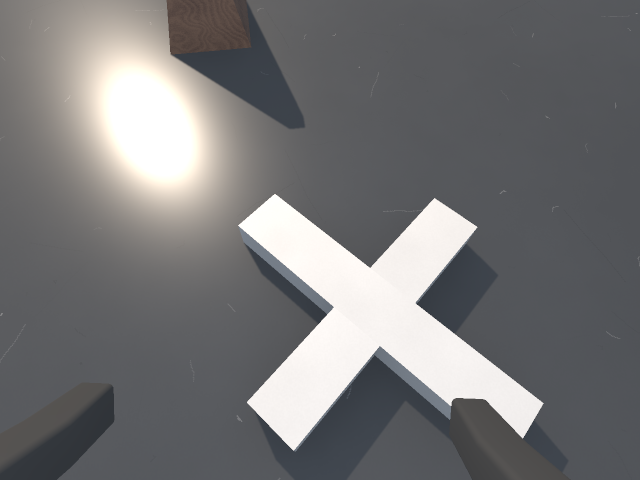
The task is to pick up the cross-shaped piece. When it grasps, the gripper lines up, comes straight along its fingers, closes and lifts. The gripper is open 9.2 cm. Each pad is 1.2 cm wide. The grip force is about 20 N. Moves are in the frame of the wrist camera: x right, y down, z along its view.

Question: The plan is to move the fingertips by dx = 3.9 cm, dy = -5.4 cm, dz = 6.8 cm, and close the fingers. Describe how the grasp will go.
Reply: The fingers miss it, and close on air.

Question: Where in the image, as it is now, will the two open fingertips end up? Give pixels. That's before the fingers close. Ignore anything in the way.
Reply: [279, 219] and [488, 227]

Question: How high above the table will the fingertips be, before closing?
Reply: 3.1 cm
